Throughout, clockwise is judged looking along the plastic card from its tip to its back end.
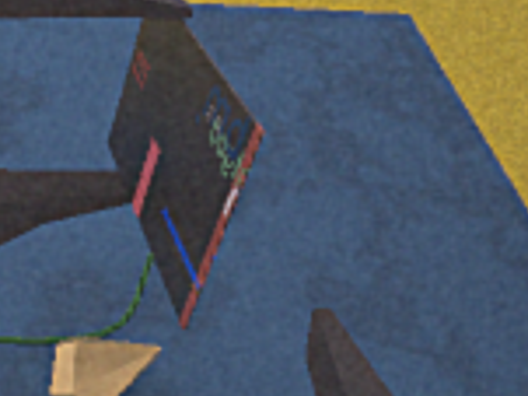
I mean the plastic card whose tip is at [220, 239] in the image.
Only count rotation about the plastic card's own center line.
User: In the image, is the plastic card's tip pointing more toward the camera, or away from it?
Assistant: Toward

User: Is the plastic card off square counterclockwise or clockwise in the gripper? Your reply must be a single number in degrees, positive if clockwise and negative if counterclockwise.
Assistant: 5
